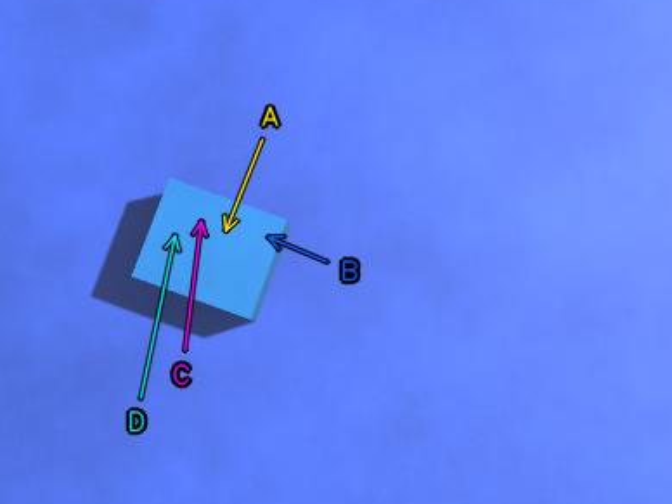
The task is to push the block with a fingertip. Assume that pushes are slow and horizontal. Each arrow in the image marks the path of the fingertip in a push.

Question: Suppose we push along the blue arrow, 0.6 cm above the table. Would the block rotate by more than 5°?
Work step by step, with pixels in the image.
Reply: The push goes from (327, 261) to (268, 237).
In the image, it goes mostly left.
The center of mass is at (214, 251).
The push's line passes above the center of mass.
Pushing left, above the center of mass, turns it counterclockwise.
Answer: Yes
